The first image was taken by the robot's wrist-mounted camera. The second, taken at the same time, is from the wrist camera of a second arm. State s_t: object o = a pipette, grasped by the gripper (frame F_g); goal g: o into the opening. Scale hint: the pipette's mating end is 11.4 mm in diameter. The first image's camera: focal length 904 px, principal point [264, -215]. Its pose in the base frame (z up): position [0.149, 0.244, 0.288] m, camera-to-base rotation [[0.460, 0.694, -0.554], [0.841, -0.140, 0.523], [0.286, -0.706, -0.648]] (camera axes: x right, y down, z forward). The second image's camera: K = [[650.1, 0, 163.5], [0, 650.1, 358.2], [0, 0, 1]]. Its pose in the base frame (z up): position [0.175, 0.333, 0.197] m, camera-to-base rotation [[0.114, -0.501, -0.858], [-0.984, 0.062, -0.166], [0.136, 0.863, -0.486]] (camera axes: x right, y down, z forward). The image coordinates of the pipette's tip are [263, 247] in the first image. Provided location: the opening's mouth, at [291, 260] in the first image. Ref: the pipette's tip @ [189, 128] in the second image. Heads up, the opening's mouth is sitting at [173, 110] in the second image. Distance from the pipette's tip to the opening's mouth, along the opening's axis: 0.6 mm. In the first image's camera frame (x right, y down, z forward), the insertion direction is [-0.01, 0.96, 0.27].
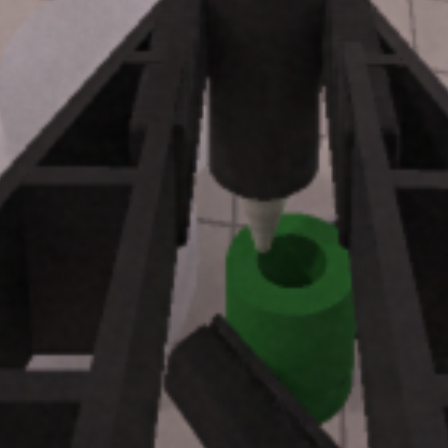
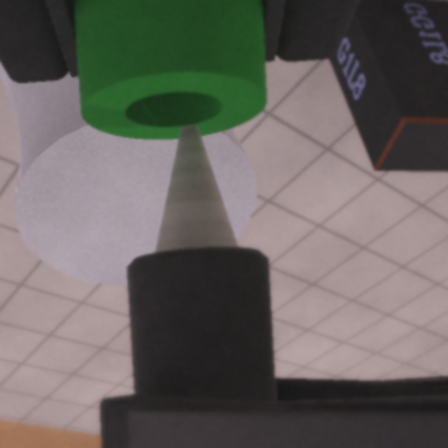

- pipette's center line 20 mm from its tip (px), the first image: [264, 148]
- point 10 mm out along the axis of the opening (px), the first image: [292, 211]
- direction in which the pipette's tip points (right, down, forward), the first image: [-0.01, 0.96, 0.27]
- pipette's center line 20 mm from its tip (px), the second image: [198, 283]
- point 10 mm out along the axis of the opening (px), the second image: [178, 193]
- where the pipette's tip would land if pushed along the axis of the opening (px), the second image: [189, 123]
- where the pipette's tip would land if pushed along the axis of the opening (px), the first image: [263, 250]
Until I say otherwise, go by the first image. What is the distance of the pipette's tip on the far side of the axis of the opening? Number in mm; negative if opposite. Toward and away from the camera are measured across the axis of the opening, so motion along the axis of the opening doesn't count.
2.1
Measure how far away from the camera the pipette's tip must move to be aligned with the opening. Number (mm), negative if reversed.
-2.1
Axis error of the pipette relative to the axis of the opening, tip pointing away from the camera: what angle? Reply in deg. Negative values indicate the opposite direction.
0
